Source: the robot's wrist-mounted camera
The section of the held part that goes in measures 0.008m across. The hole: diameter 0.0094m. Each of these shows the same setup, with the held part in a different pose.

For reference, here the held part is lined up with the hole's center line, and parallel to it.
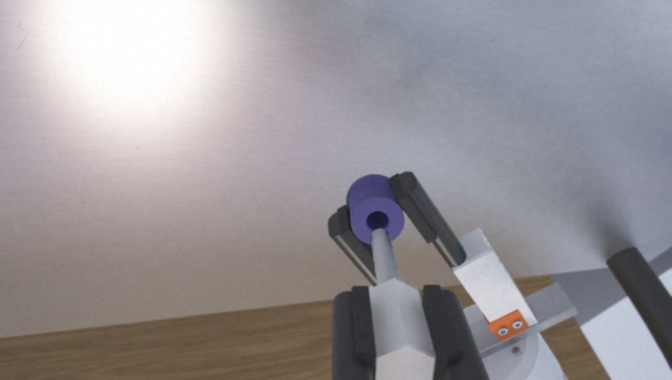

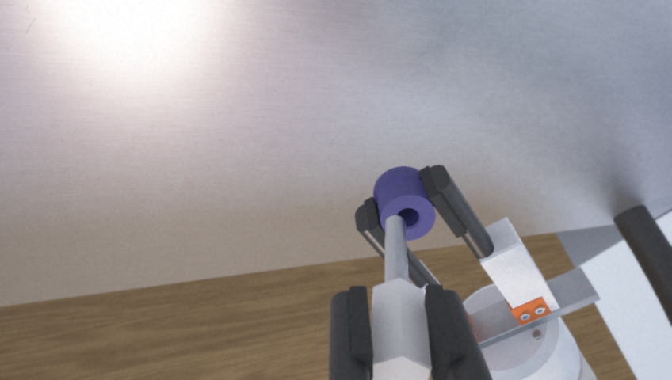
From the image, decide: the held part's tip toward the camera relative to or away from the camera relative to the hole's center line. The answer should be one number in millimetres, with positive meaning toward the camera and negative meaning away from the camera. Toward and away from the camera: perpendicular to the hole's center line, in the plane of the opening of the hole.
5.8

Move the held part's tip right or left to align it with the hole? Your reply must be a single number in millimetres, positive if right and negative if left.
5.5
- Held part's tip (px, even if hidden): (395, 223)
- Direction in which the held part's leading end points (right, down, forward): [0.09, -0.52, 0.85]
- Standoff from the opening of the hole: 9.6 mm

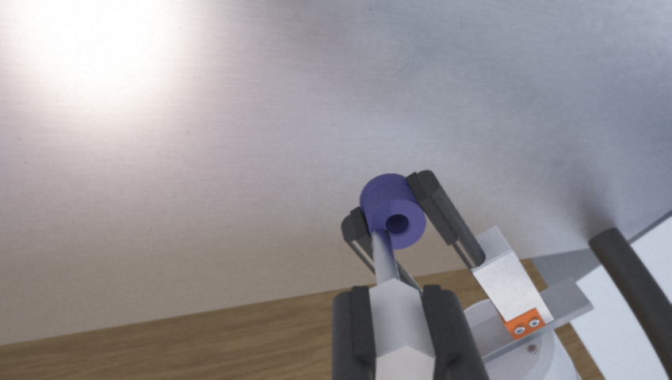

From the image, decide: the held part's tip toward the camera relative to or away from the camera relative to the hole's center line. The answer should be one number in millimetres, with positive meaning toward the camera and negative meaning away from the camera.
-2.4

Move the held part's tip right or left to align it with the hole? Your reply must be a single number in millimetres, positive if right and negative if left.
7.9

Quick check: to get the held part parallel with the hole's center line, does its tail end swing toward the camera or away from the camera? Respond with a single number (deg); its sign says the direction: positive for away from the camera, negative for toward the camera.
3
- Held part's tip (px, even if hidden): (380, 236)
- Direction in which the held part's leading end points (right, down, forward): [0.00, -0.40, 0.91]
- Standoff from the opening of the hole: 0.4 mm

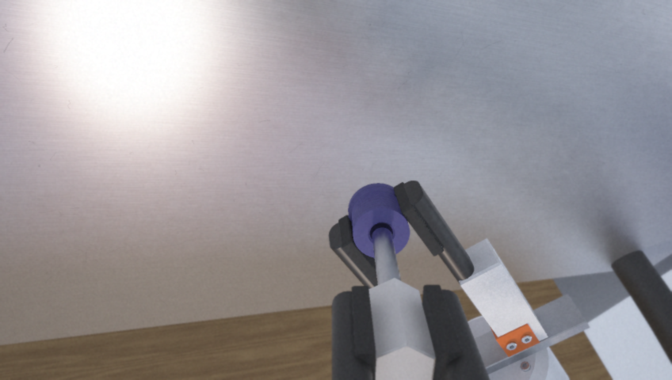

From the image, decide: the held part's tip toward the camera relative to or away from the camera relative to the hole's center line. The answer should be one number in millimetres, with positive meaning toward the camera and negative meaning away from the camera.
0.1

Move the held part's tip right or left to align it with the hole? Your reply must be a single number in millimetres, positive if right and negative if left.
0.0

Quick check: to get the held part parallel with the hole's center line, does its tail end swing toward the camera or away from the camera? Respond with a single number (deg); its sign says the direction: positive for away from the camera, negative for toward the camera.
0
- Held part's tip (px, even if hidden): (381, 235)
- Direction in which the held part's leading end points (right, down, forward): [0.00, -0.41, 0.91]
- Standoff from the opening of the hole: 1.5 mm

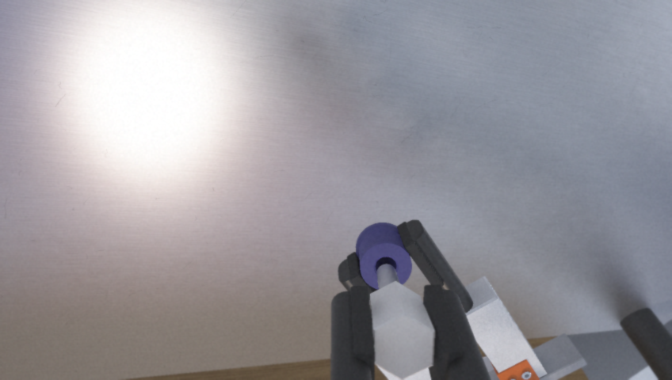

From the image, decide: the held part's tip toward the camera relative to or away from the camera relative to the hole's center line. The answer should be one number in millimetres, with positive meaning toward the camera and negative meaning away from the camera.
5.1

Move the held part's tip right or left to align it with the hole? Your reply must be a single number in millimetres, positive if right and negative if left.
0.4

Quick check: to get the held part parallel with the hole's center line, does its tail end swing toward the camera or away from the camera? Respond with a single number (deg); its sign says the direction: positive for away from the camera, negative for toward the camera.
11
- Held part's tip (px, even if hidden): (386, 273)
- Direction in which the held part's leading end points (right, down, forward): [0.04, -0.10, 0.99]
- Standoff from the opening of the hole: 16.1 mm

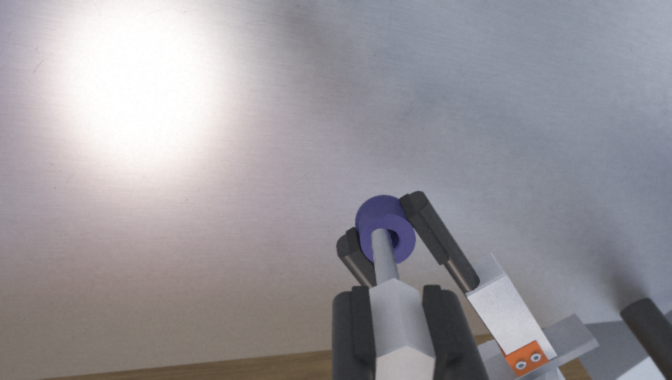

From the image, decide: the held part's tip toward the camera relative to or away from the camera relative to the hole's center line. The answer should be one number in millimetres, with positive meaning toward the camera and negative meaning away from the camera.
4.7

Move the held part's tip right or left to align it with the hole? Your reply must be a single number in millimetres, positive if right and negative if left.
2.7

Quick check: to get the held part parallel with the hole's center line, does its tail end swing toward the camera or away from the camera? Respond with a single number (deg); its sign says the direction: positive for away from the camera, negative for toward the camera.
-7
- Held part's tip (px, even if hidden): (380, 236)
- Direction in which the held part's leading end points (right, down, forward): [0.00, -0.40, 0.91]
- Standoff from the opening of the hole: 5.2 mm

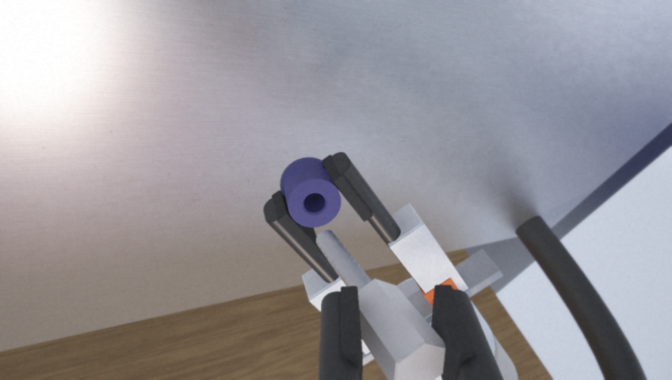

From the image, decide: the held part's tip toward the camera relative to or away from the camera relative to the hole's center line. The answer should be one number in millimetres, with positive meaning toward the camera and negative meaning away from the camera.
-5.3

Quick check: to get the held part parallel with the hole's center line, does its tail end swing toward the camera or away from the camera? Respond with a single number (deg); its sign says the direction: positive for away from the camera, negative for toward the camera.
-4
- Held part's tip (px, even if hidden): (325, 238)
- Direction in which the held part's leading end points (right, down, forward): [-0.38, -0.40, 0.84]
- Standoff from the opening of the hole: 20.6 mm

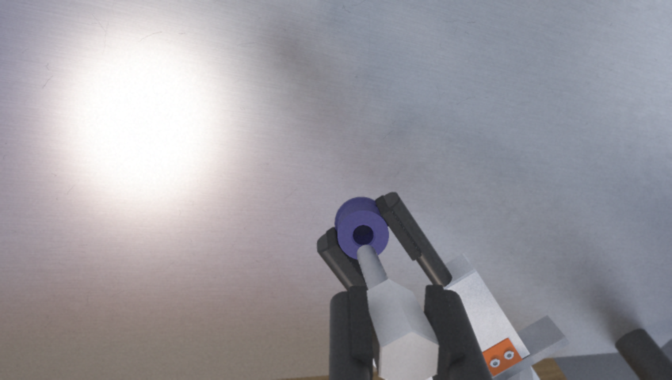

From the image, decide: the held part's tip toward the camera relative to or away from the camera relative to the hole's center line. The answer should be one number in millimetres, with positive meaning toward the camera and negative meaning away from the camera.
-1.4

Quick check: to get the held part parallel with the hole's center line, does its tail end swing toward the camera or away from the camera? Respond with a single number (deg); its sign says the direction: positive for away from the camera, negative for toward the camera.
-5
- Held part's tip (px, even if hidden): (366, 253)
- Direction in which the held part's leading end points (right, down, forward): [-0.10, -0.26, 0.96]
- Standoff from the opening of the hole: 20.4 mm
